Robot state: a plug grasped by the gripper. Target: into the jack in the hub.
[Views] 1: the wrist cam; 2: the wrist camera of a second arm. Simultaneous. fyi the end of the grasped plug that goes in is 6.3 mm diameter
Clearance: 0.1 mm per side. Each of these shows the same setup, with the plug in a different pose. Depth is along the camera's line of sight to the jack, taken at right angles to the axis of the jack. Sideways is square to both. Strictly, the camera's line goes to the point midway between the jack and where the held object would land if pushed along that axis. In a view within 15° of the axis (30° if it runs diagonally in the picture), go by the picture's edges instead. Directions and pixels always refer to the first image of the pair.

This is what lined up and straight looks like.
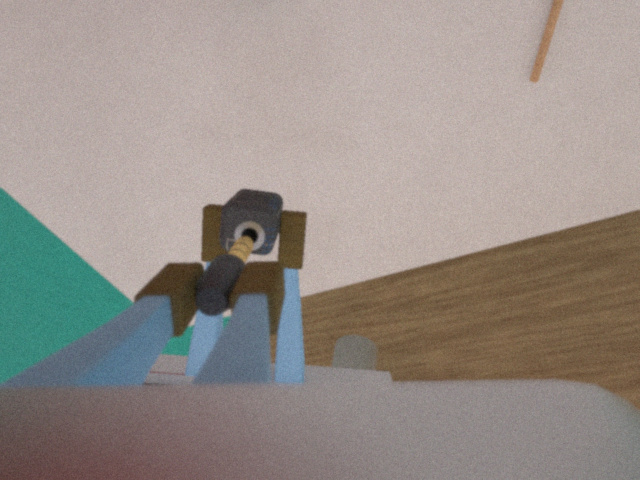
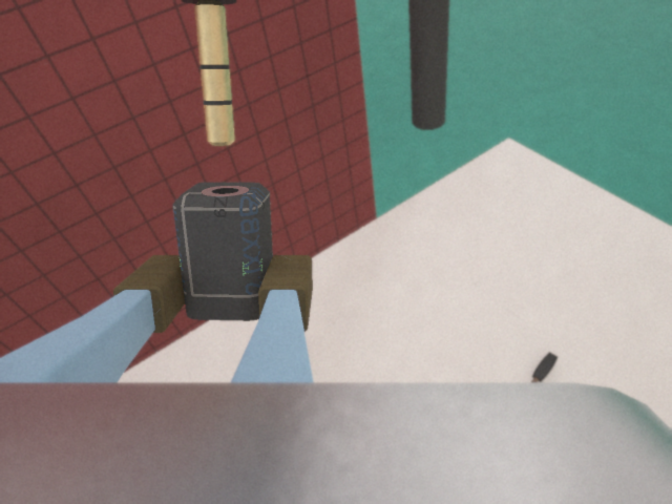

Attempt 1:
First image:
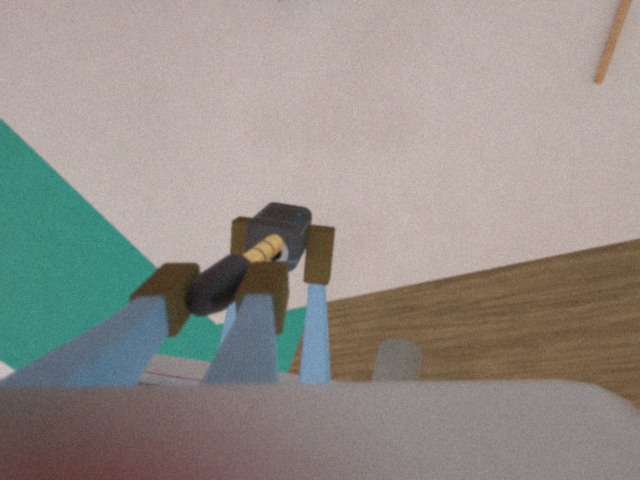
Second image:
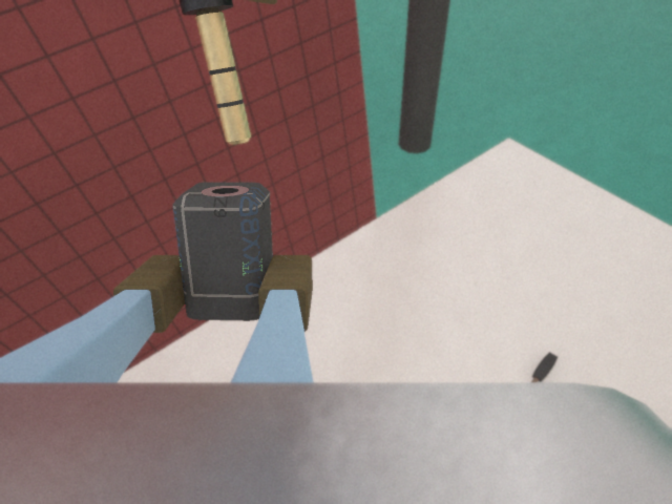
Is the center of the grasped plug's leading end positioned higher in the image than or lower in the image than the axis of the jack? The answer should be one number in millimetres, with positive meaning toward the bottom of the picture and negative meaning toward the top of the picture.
-7.3
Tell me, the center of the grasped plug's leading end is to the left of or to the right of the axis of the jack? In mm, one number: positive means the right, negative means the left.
3.4
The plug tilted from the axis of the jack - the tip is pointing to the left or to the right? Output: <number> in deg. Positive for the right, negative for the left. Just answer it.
9
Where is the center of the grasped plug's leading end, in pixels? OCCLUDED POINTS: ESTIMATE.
[275, 242]

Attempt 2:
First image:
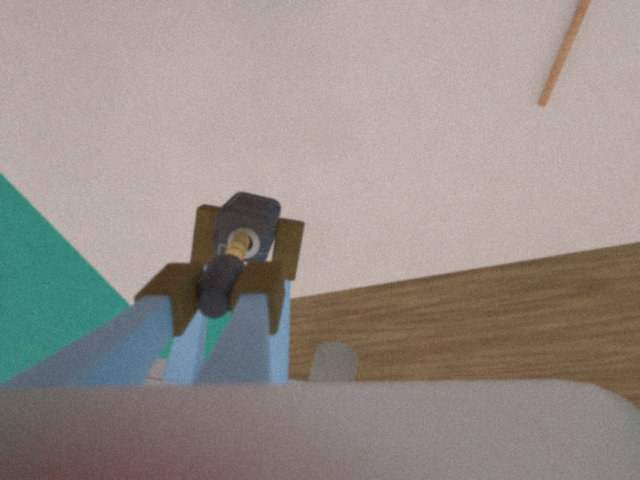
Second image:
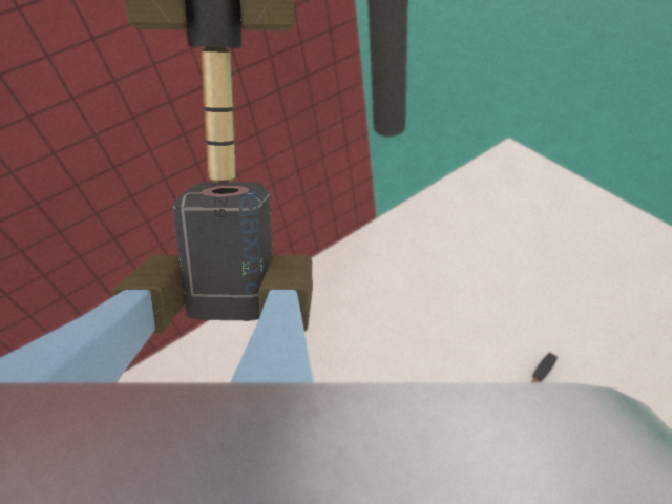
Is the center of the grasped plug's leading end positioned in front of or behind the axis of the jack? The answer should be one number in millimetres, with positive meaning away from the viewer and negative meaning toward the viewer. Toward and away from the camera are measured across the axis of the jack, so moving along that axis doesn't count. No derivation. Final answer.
-1.0
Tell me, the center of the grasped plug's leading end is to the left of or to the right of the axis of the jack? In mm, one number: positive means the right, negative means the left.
-1.3
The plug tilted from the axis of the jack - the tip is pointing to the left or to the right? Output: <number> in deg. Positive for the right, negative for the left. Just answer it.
-3
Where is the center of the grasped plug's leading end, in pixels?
[240, 240]

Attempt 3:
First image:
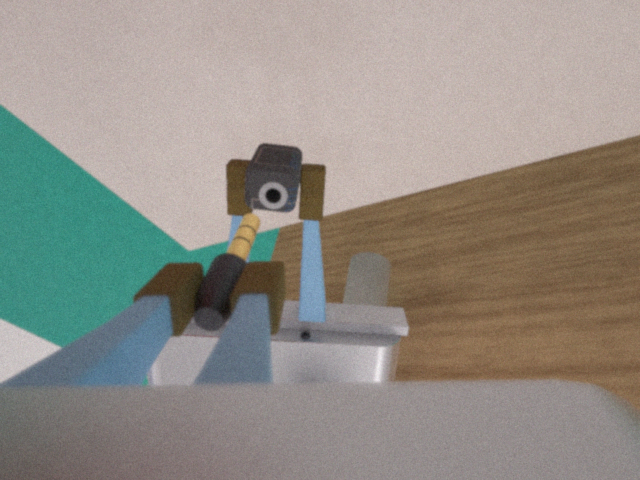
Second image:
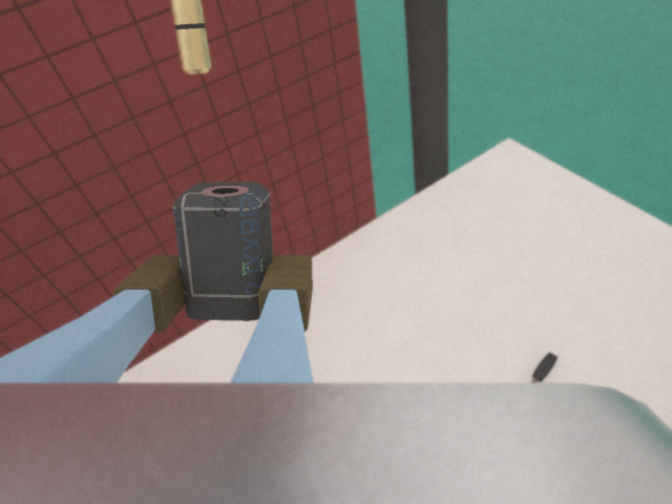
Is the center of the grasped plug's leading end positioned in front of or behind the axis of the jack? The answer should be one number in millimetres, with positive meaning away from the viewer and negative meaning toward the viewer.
0.0
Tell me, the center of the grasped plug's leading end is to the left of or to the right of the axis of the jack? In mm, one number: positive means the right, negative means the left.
-4.5
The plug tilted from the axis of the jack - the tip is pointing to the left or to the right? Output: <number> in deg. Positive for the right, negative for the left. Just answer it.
2
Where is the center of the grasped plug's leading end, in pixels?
[252, 220]
